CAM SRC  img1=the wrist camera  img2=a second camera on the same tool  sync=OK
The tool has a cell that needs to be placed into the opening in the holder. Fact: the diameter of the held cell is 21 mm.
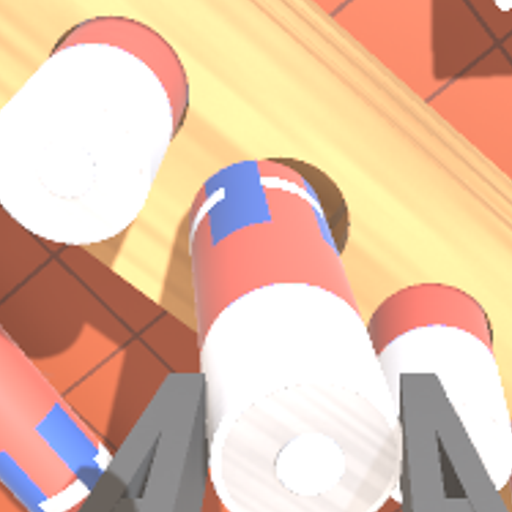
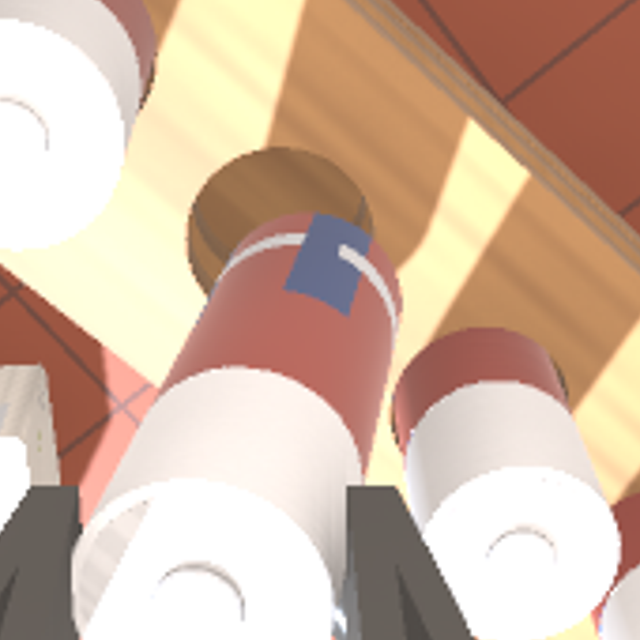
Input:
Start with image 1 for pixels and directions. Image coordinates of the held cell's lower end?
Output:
x=255, y=224
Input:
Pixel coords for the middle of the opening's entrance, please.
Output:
x=281, y=223
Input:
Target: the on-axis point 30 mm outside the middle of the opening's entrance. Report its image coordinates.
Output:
x=272, y=297
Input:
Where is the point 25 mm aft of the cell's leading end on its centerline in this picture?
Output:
x=270, y=289
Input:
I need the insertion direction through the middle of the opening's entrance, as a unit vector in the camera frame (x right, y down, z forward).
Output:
[0.00, -0.52, 0.86]
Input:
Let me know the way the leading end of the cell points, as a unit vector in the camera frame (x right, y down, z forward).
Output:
[-0.14, -0.52, 0.84]
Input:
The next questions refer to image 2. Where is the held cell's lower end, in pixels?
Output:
x=310, y=302
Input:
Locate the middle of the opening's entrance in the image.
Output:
x=280, y=241
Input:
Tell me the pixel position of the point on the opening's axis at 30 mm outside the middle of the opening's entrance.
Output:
x=281, y=332
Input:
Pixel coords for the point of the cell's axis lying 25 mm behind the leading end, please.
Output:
x=280, y=384
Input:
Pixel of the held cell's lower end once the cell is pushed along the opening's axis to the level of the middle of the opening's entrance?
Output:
x=308, y=272
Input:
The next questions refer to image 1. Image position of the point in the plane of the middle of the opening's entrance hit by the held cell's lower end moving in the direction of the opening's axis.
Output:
x=260, y=201
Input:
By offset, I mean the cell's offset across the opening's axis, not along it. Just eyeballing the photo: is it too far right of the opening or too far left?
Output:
It's too far left.
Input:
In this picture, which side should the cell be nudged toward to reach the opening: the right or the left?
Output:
It should be nudged toward the right.
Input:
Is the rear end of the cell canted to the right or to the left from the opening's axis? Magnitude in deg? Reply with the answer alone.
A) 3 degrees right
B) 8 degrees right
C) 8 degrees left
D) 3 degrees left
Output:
B
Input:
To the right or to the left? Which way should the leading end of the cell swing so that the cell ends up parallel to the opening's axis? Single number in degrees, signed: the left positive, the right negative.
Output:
-8
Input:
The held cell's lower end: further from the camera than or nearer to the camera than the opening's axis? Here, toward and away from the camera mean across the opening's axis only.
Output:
nearer
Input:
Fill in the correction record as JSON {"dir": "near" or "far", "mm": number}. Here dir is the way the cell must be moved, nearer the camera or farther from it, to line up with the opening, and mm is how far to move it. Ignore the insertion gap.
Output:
{"dir": "far", "mm": 3.1}
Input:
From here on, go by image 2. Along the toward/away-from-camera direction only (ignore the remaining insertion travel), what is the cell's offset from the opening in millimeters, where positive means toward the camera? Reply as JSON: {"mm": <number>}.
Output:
{"mm": -3.9}
